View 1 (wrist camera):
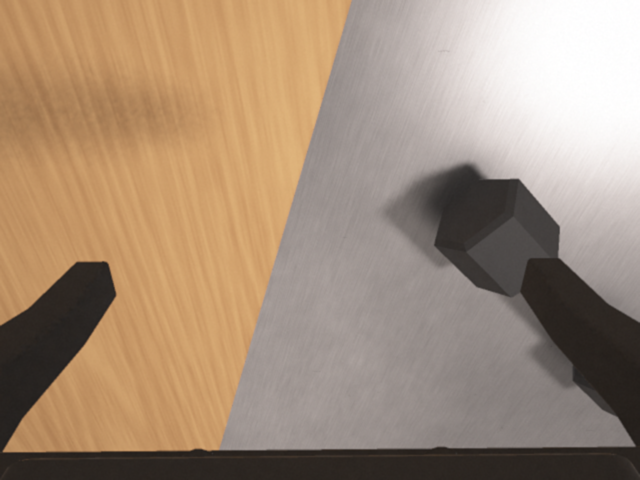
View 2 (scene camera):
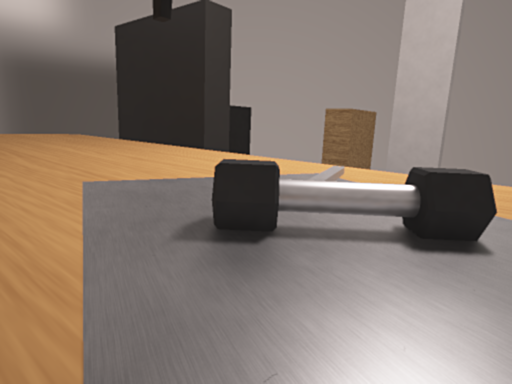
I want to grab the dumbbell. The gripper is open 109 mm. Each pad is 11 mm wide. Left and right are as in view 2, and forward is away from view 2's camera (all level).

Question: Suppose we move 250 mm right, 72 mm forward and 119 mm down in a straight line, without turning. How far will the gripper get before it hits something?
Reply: About 264 mm
